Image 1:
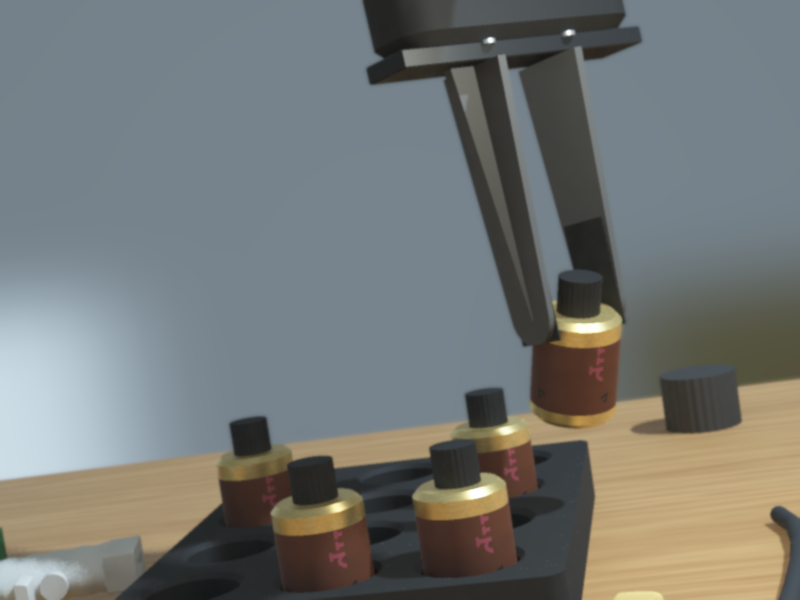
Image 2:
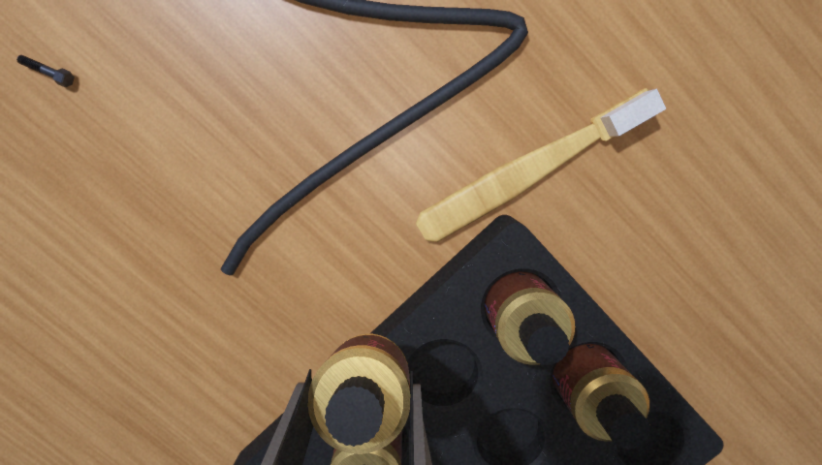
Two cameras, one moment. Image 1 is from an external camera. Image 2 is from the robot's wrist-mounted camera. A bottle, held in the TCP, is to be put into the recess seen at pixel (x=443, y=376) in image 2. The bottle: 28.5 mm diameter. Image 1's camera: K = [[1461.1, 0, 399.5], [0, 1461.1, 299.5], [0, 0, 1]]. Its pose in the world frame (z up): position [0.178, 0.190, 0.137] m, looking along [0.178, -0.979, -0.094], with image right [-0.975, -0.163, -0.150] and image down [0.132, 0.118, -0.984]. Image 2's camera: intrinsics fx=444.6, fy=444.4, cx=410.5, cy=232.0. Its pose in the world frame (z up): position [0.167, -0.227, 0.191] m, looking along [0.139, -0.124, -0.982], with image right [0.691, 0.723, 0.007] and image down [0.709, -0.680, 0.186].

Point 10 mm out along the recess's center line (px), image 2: (445, 388)
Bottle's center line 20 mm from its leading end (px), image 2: (363, 387)
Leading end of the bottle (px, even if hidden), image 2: (368, 374)
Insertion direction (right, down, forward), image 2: [-0.01, -0.19, 0.98]
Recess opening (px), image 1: (485, 521)
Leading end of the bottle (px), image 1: (571, 413)
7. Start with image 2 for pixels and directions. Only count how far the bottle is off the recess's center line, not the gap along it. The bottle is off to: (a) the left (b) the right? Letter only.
a
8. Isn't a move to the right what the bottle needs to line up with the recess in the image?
Yes
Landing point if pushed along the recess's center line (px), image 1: (584, 504)
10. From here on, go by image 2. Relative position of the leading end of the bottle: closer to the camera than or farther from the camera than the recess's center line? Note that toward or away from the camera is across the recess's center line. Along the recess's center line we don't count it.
Closer
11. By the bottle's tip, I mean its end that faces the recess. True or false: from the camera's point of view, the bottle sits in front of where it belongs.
True
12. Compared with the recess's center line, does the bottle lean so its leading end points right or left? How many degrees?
1° left
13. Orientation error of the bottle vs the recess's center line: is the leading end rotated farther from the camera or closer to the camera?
Farther
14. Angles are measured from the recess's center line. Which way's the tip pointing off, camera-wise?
Away from the camera.
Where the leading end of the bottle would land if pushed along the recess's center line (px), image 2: (375, 337)
